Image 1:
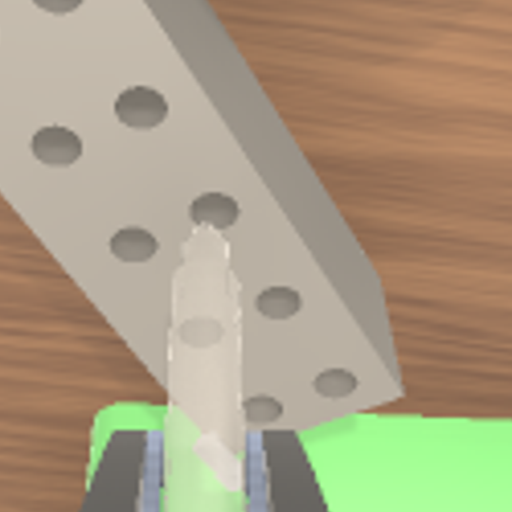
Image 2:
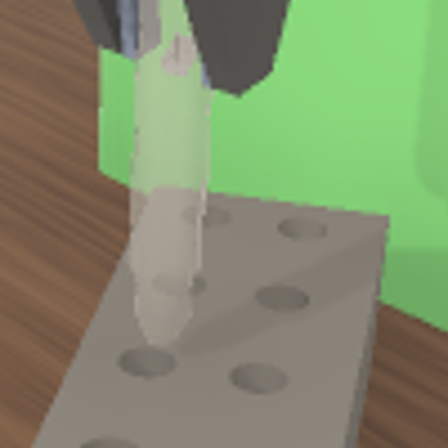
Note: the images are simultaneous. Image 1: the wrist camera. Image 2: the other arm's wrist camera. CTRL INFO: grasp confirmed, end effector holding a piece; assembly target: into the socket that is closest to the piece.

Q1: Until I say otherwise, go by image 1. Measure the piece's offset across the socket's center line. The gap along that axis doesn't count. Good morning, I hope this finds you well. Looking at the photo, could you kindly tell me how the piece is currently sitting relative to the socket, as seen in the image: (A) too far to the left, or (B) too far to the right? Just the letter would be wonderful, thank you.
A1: A

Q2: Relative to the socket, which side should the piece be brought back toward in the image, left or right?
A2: Right
